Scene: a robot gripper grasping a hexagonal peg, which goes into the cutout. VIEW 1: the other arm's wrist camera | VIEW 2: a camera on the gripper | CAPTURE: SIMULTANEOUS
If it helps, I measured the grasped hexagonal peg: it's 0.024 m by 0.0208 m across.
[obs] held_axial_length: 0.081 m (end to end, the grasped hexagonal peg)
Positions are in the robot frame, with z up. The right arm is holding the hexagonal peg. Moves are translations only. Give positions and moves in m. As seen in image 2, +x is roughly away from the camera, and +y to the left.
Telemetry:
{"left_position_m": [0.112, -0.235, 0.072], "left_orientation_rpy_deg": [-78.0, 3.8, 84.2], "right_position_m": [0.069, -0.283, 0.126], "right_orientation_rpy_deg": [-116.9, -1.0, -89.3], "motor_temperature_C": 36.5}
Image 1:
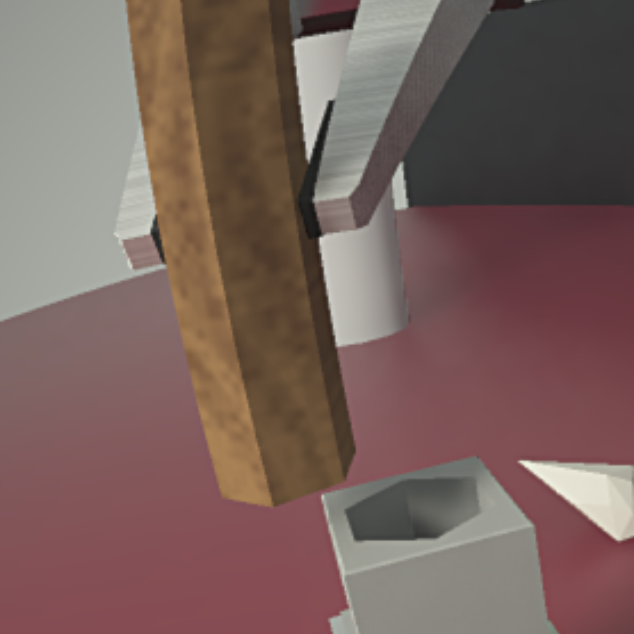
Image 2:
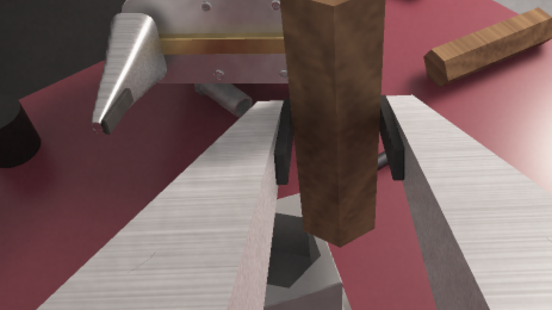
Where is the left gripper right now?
[0.112, -0.235, 0.072]
